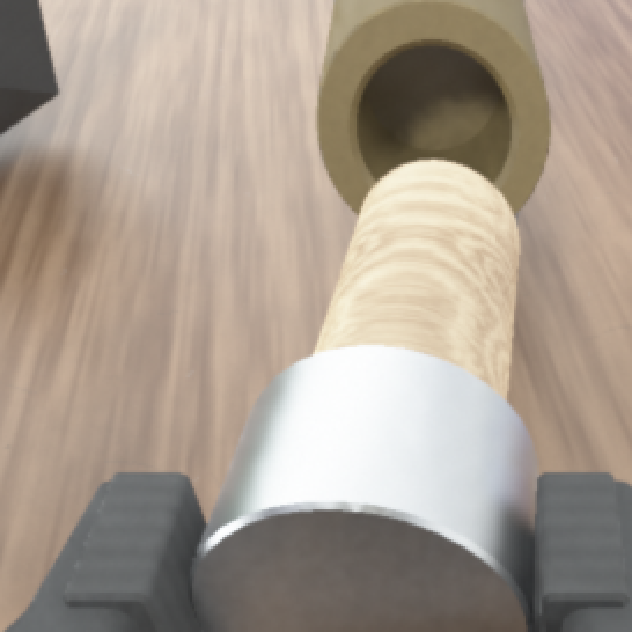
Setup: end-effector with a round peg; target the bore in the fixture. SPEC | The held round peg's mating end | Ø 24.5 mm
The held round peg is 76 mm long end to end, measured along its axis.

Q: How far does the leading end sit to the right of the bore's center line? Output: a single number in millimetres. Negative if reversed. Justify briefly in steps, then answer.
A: Leading end at (440, 237), bore at (434, 136)
Gap along the axis ≈ 23.9 mm
Pushed straight in, it lands at (437, 167)
Its miss has a component of 1.5 px right
Scale that way ≈ 5.95 px/mm
Offset = 1.5 / 5.95 = 0.3 mm
So: 0.3

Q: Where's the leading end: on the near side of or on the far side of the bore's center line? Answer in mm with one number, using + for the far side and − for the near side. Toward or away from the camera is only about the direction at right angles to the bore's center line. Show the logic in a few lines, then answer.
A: Leading end at (440, 237), bore at (434, 136)
Gap along the axis ≈ 23.9 mm
Pushed straight in, it lands at (437, 167)
Its miss has a component of 31.0 px to the far side
Scale that way ≈ 6.24 px/mm
Offset = 31.0 / 6.24 = 5.0 mm
So: 5.0

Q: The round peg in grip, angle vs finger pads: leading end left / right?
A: Right

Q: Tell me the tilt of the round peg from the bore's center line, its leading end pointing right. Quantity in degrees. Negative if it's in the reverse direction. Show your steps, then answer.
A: Leading end at (440, 237)
50 mm back along its center line: (396, 454)
If it were straight, that would be at (448, 452)
The difference has a component of 52.3 px left
At about 8.63 px/mm, that's 52.3 / 8.63 = 6.1 mm
Its back end leans asin(6.1 / 50) = 7° that way, so its leading end points right
So: 7

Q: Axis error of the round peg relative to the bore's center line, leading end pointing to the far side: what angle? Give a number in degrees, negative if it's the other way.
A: 0
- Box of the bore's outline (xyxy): [355, 48, 511, 213]
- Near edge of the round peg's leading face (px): (437, 168)
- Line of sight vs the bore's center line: 22°
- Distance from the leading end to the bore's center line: 5.0 mm
